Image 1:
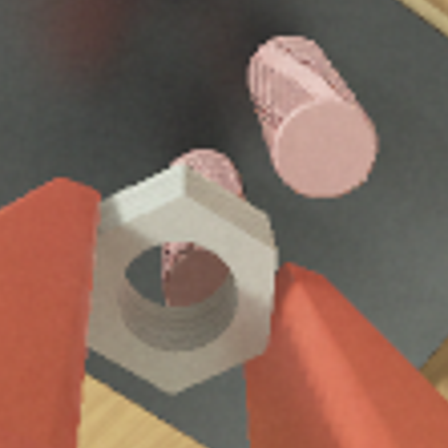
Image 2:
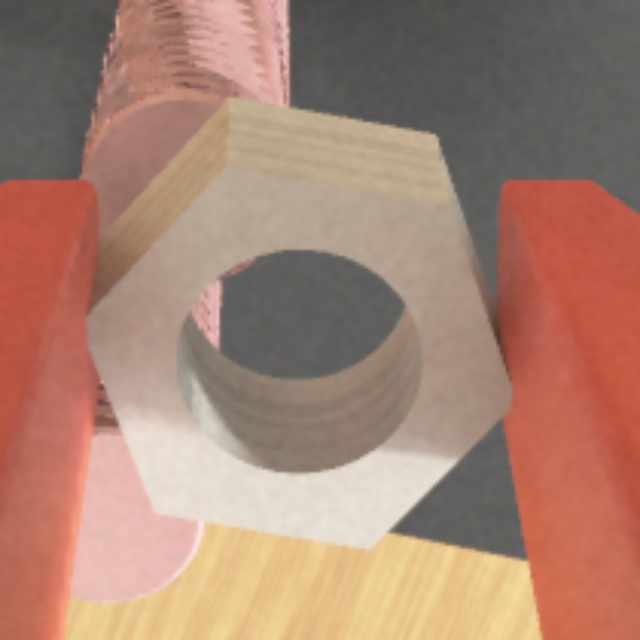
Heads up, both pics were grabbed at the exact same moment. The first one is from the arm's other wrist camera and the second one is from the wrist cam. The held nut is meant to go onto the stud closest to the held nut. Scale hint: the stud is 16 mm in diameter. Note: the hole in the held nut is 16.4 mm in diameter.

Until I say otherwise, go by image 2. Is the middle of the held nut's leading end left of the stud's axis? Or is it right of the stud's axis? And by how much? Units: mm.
Right, 8.5 mm
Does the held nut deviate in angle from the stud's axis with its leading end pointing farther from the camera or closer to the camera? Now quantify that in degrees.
0°
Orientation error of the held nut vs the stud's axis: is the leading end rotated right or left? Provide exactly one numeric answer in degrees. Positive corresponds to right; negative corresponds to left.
0
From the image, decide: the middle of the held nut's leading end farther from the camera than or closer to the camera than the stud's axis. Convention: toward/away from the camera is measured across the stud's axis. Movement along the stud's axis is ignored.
Farther
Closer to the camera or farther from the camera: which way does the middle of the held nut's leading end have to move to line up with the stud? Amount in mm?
Closer, 4.5 mm
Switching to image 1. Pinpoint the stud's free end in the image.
(214, 291)
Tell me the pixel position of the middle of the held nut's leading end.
(176, 256)
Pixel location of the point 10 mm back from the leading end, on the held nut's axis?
(177, 286)
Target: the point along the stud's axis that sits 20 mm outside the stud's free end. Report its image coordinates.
(221, 356)
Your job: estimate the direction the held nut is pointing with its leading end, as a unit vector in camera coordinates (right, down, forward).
[-0.01, -0.28, 0.96]
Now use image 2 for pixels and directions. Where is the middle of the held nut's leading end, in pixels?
(297, 277)
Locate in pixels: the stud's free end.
(184, 192)
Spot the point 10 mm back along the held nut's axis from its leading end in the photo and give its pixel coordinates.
(298, 339)
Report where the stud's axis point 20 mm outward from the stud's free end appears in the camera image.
(171, 309)
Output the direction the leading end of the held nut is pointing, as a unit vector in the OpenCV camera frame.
[-0.01, -0.28, 0.96]
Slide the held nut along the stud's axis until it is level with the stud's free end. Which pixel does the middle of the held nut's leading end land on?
(296, 253)
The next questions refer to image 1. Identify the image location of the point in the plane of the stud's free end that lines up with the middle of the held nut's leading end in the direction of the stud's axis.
(176, 245)
